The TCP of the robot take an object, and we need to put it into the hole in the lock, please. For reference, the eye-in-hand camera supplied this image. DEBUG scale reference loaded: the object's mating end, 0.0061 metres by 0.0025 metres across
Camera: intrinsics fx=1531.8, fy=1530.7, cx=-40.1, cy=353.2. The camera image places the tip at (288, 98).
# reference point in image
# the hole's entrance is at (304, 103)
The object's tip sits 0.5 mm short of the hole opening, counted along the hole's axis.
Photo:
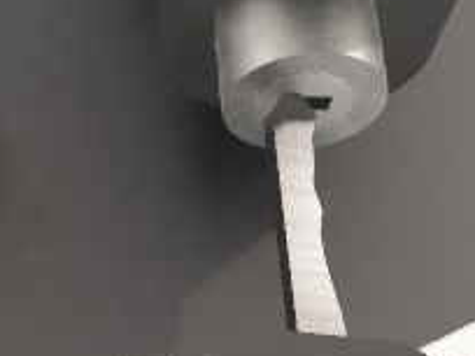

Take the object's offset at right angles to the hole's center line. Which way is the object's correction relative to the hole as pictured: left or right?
Right
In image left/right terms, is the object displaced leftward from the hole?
Yes
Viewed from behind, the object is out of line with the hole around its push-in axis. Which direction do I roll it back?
Counterclockwise
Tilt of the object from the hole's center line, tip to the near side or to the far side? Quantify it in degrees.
0 degrees
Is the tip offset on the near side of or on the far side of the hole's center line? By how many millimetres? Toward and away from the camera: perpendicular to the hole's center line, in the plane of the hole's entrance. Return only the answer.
near side, 2.3 mm
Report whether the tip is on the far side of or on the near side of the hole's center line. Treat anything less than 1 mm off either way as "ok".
near side
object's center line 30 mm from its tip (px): (316, 318)
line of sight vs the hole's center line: 55 degrees
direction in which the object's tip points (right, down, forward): [-0.01, -0.90, 0.45]
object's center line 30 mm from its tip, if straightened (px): (314, 318)
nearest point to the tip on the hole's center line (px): (304, 106)
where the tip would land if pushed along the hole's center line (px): (288, 94)
